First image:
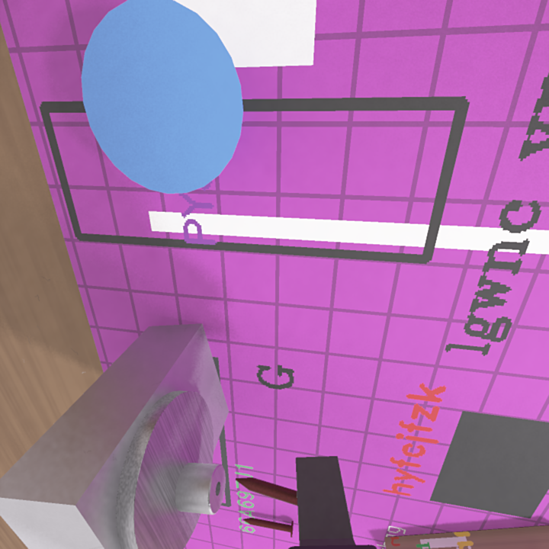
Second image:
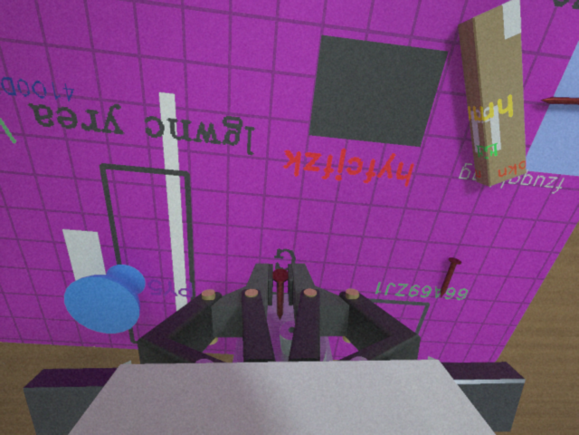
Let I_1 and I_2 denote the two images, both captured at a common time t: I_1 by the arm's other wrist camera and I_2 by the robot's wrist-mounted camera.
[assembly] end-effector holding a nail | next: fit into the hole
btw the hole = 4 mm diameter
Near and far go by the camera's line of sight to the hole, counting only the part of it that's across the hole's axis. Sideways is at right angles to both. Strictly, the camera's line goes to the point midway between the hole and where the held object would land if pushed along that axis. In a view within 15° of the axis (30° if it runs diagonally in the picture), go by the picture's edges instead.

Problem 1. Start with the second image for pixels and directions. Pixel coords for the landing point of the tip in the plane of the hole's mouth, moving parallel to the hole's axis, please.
(281, 330)
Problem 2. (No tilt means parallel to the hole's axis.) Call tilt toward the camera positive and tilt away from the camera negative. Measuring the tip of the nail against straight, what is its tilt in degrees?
-9°
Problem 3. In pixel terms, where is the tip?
(280, 319)
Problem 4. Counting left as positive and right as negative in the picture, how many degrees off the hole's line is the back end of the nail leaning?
-5°
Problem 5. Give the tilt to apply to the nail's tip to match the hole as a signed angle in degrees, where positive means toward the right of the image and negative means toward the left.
+5°
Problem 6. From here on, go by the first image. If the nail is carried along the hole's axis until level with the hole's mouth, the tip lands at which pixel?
(213, 477)
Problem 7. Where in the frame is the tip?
(235, 479)
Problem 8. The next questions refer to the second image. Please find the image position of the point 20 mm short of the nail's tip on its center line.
(280, 292)
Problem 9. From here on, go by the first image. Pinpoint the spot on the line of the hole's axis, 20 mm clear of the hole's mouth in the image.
(276, 493)
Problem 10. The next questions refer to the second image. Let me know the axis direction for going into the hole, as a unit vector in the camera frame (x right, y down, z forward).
[0.07, 0.92, 0.39]
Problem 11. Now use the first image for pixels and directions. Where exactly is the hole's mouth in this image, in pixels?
(218, 488)
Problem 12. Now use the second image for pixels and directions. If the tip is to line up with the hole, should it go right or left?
Right
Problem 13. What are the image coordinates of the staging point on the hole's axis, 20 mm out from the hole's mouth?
(289, 299)
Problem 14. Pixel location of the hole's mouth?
(292, 329)
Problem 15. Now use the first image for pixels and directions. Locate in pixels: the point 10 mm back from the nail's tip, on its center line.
(265, 488)
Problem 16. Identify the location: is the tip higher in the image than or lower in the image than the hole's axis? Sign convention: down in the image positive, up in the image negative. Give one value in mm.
-3
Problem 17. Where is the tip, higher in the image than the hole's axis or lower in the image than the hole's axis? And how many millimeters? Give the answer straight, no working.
3 mm higher
